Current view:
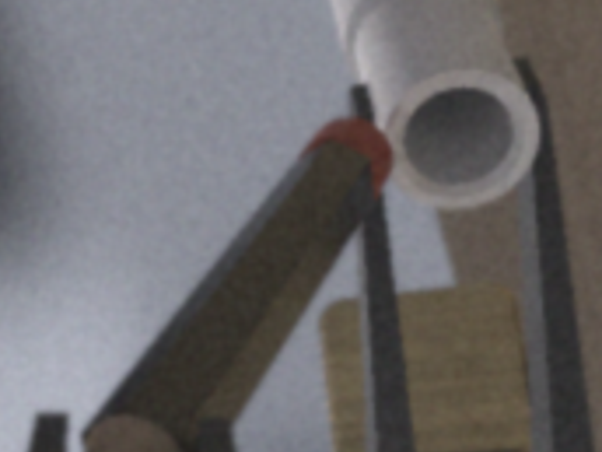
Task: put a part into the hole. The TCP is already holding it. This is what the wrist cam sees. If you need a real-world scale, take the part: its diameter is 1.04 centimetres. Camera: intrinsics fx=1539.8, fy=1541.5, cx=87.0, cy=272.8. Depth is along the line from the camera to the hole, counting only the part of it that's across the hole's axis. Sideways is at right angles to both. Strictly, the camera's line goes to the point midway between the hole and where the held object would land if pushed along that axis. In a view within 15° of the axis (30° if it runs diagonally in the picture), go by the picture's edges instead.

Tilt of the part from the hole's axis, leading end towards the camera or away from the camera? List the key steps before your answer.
Leading end at [353, 154]
50 mm back along its center line: [229, 329]
If it were straight, that would be at [407, 395]
The difference has a component of 90.9 px towards the camera
At about 8.71 px/mm, that's 90.9 / 8.71 = 10.4 mm
Its back end leans asin(10.4 / 50) = 12° that way, so its leading end points away from the camera
So: Away
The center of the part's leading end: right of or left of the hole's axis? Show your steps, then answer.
Leading end at [353, 154], hole at [459, 141]
Gap along the axis ≈ 3.7 mm
Pushed straight in, it lands at [350, 141]
Its miss has a component of 105.4 px left
Scale that way ≈ 8.24 px/mm
Offset = 105.4 / 8.24 = 12.8 mm
So: Left
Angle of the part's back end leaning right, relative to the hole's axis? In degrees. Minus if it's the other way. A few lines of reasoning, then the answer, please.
Leading end at [353, 154]
50 mm back along its center line: [229, 329]
If it were straight, that would be at [407, 395]
The difference has a component of 149.8 px left
At about 10.56 px/mm, that's 149.8 / 10.56 = 14.2 mm
Its back end leans asin(14.2 / 50) = 16° that way, so its leading end points right
So: -16
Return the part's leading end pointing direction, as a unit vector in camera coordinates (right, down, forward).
[0.38, -0.40, 0.84]
